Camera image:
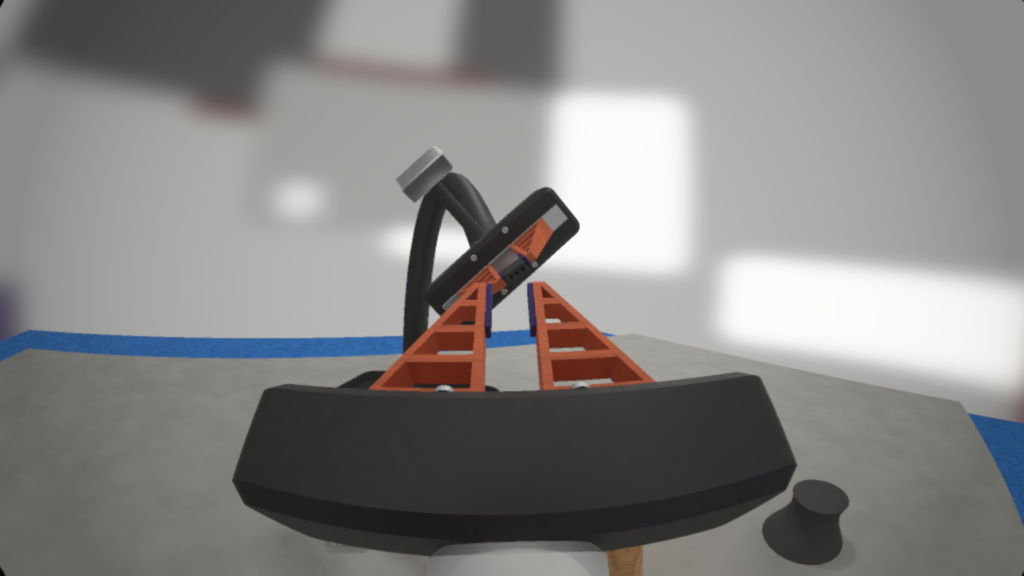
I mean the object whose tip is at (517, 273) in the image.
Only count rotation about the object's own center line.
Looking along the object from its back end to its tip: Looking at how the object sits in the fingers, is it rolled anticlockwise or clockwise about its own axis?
Anticlockwise
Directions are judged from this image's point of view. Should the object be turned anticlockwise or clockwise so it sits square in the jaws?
Anticlockwise
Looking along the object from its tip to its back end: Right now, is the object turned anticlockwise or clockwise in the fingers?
Clockwise
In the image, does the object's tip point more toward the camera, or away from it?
Toward
